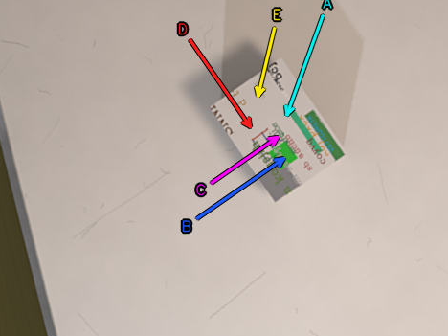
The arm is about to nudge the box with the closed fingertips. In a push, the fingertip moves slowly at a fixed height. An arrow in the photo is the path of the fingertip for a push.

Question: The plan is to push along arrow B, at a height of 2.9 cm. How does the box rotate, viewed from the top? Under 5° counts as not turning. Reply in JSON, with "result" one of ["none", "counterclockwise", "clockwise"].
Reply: {"result": "counterclockwise"}
